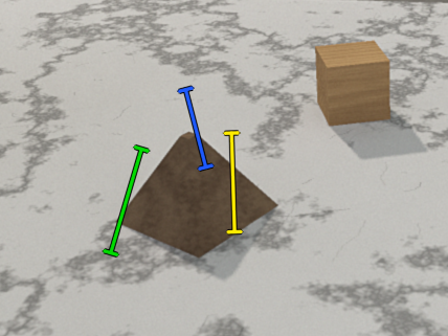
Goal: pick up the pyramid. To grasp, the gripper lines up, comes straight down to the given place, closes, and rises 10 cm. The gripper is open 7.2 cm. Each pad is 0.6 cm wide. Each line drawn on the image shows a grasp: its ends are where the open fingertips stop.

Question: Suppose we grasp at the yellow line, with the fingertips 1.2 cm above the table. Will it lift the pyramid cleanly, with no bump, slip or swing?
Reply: No
